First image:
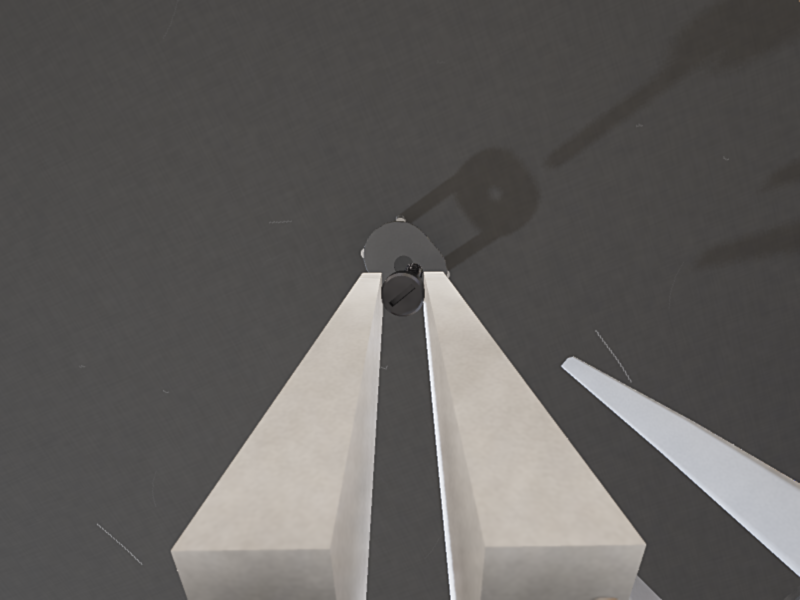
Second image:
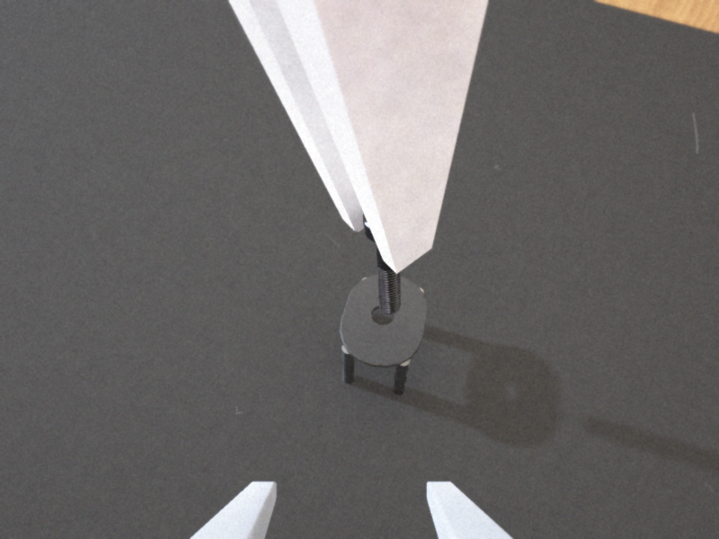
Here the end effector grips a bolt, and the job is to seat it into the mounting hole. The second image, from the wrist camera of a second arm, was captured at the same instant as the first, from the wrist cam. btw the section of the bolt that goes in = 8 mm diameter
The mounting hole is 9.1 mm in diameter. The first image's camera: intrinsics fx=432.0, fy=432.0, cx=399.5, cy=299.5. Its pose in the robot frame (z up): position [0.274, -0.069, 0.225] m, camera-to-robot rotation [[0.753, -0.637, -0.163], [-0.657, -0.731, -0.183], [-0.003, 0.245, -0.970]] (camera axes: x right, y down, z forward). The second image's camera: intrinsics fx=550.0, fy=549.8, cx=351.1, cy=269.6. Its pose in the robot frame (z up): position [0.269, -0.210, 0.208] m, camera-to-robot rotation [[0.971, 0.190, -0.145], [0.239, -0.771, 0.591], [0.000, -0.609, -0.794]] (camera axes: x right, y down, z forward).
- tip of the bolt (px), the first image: [414, 271]
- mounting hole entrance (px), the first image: [403, 265]
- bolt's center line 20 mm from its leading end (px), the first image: [409, 280]
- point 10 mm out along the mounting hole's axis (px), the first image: [403, 269]
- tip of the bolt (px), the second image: [389, 306]
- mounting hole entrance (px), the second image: [382, 315]
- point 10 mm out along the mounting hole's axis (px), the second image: [383, 300]
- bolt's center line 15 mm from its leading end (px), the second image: [389, 279]
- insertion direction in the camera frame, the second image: [0.00, 0.61, 0.79]
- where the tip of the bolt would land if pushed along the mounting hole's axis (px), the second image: [388, 323]
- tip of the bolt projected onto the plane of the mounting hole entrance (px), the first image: [413, 266]
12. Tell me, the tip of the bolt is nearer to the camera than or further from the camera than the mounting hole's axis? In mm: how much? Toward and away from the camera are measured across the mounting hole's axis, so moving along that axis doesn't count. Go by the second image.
3.8 mm nearer
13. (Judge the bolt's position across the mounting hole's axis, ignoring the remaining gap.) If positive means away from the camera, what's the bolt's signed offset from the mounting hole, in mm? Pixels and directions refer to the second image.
-3.8 mm
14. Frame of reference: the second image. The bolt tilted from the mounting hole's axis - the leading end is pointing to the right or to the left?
right
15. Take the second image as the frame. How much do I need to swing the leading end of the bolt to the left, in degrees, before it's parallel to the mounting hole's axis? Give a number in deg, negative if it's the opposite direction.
5
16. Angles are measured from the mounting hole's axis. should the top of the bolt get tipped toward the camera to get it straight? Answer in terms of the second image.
yes
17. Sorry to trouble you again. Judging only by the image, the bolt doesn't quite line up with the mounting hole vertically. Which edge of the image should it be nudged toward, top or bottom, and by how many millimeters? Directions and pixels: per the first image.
Top, 0.7 mm
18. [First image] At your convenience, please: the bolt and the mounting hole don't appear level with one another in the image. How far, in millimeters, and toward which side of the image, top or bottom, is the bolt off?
Toward the bottom, 0.7 mm
